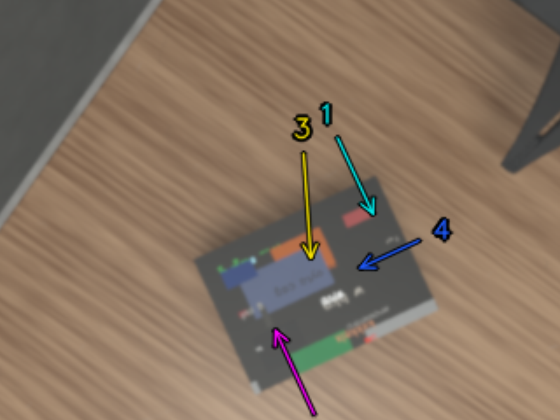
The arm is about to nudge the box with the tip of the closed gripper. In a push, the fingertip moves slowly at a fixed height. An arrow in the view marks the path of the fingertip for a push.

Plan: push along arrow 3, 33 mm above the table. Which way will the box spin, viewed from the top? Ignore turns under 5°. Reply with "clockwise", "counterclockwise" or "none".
none
